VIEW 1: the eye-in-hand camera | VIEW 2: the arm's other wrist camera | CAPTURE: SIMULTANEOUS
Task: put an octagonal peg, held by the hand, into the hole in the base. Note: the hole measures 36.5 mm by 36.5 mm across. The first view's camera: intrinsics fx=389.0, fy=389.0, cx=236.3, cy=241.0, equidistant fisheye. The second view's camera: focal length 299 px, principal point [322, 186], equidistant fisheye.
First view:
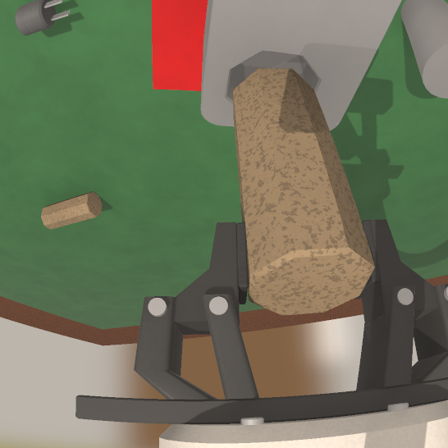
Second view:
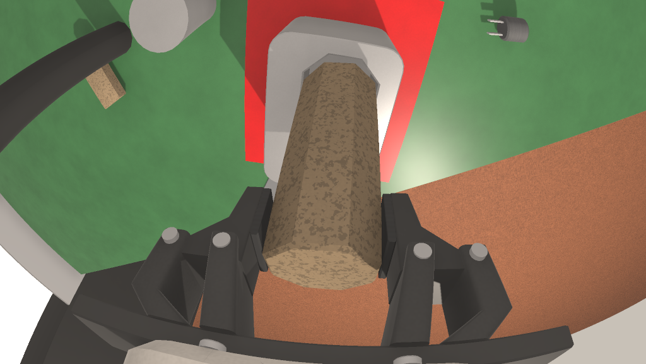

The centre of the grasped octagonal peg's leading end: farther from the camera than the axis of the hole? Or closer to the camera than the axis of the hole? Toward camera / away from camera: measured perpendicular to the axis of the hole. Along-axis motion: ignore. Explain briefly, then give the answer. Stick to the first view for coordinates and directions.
The first view: tip at [272, 101], hole at [272, 87]
The second view: tip at [339, 91], hole at [338, 92]
Let g be the gap along the axis, d the offset away from the first view's camera, and s the offset to the right in the first view
s ≈ -0.8 mm
In the first view it looks 5.7 mm out along the axis: 0.68 g + 0.73 d = 5.7
In the second view it looks -0.4 mm out along the axis: 0.39 g - 0.9 d + 0.19 s = -0.4
Solving: g = 5.5 mm, d = 2.7 mm
Answer: farther
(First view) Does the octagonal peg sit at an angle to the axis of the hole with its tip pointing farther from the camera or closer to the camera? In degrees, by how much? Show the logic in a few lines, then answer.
If it were straight, the octagonal peg would be seen about 45° from end-on
It's seen about 34° from end-on
Its rear end leans 45 - 34 = 11° closer to the camera, so its tip points farther from the camera
Answer: 11° farther
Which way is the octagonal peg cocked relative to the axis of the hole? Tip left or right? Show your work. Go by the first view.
Tip at [272, 101]
50 mm back along its center line: [291, 186]
If it were straight, that would be at [284, 205]
The difference has a component of 8.6 px right
At about 3.0 px/mm, that's 8.6 / 3.0 = 2.9 mm
Its rear end leans asin(2.9 / 50) = 3° that way, so its tip points left
Answer: left
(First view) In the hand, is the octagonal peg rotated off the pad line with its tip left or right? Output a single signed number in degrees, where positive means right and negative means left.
-1
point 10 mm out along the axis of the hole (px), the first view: [274, 104]
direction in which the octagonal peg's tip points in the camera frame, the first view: [-0.06, -0.80, 0.60]
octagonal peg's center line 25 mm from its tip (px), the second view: [336, 125]
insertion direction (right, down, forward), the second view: [0.07, -0.65, 0.76]
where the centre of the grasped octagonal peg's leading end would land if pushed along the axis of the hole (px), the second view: [339, 87]
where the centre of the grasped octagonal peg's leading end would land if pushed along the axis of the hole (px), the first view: [271, 92]
